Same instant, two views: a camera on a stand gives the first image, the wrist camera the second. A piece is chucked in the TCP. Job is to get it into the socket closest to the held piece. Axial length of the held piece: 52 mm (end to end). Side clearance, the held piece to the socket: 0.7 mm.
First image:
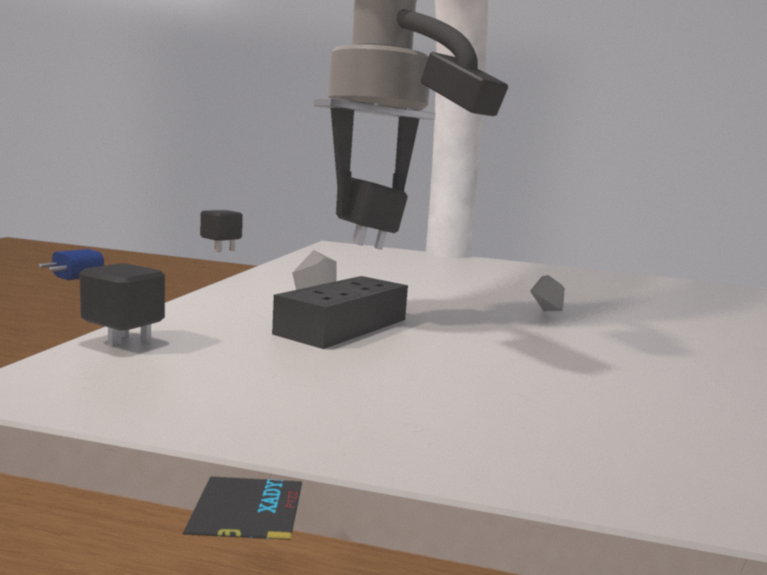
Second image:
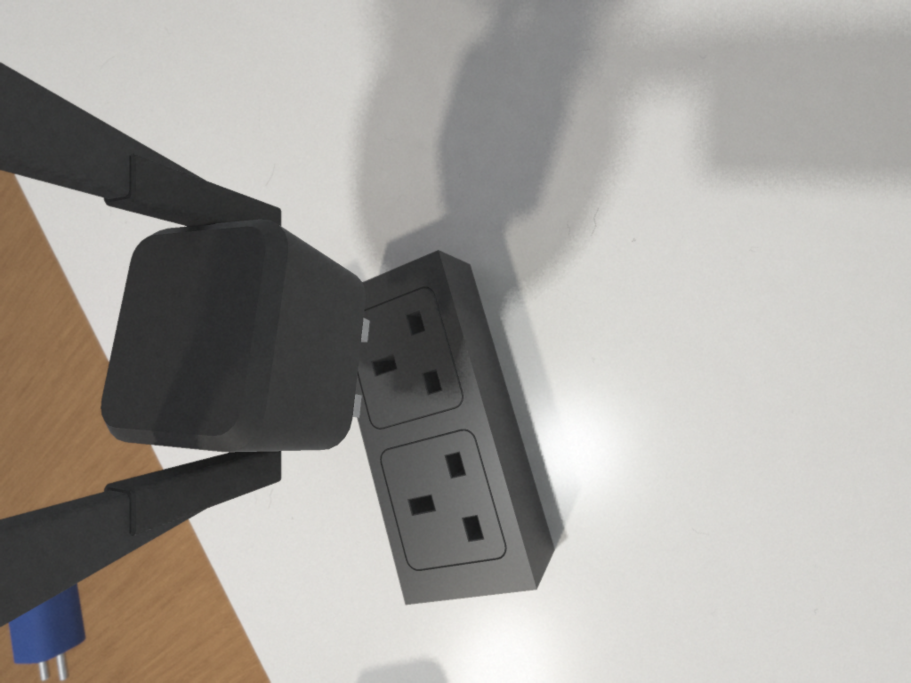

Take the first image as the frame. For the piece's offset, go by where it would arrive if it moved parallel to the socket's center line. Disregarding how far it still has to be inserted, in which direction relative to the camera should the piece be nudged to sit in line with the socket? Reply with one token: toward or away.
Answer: toward
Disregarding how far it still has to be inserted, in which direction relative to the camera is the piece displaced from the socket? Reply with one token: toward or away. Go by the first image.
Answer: away
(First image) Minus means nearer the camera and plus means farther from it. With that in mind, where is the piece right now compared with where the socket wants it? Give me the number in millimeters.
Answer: +2.5 mm
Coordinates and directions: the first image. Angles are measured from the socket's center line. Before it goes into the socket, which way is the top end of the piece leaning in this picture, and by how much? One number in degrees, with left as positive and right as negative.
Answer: -11°
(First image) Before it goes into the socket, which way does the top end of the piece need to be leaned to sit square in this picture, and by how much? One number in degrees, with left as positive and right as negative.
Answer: 11°
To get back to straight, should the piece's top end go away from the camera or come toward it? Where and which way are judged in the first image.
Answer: Toward
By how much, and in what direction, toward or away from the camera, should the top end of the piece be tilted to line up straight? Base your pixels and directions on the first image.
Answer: 4° toward the camera
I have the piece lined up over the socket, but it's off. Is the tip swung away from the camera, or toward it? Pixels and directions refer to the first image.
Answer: Toward the camera.
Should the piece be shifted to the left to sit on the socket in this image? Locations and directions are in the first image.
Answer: No
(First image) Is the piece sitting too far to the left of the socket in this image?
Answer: Yes
